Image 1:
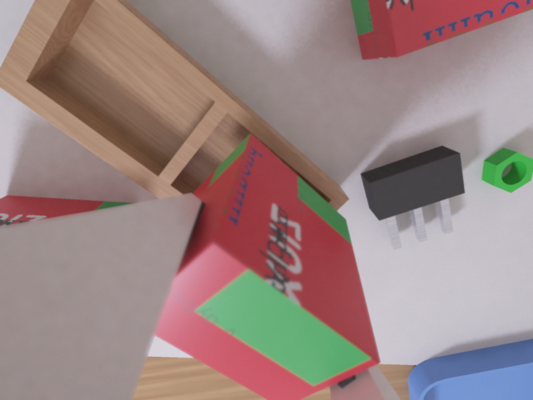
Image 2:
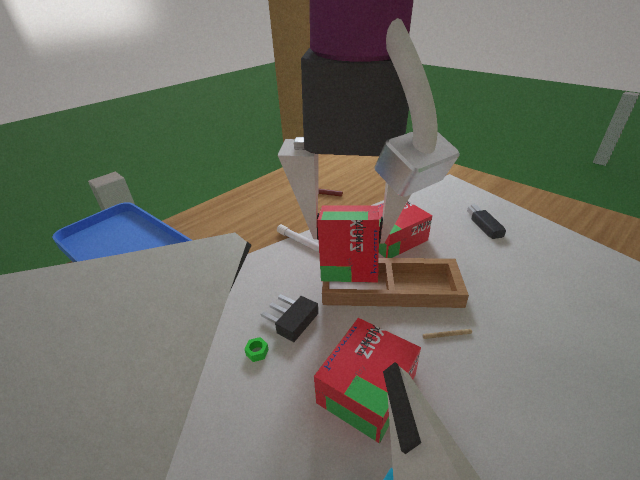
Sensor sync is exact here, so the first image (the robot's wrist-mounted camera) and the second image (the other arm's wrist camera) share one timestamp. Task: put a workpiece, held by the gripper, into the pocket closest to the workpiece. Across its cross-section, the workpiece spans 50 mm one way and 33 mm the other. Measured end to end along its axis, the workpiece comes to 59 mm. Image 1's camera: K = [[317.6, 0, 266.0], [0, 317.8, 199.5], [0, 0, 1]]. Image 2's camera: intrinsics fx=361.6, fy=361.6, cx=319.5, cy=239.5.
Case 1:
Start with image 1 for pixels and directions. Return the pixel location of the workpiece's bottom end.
(270, 205)
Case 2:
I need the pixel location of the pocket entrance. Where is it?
(252, 192)
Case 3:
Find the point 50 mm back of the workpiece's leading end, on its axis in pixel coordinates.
(258, 309)
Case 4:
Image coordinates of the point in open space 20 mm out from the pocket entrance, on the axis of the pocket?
(251, 213)
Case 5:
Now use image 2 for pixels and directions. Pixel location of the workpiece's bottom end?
(350, 272)
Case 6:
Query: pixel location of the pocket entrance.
(357, 275)
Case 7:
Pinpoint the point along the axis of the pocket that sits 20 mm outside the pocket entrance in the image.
(358, 258)
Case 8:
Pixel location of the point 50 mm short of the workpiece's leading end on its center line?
(349, 222)
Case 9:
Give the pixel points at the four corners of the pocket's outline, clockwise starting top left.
(329, 262), (385, 262), (388, 289), (328, 288)
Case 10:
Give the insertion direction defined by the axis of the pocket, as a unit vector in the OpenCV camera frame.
[0.04, 0.80, 0.60]
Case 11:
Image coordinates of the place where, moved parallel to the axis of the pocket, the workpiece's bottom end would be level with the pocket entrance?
(349, 277)
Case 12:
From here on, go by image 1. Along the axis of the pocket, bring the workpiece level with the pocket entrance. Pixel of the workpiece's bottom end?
(270, 199)
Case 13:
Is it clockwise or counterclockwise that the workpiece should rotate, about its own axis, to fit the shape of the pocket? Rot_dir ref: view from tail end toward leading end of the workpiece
Counterclockwise
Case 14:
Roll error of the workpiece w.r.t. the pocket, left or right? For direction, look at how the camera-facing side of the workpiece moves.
Right
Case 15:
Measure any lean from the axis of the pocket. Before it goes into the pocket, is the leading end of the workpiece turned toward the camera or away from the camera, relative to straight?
toward
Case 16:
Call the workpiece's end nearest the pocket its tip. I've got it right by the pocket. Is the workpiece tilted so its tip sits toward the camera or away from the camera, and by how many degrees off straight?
Tip toward the camera, 9°
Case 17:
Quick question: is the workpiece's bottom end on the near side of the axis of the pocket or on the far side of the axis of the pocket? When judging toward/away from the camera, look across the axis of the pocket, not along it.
Far side
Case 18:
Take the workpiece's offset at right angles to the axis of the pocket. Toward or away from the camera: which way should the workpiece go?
Toward the camera
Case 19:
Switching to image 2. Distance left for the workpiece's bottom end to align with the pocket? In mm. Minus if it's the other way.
-7.3
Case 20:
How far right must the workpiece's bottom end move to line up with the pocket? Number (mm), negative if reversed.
7.3
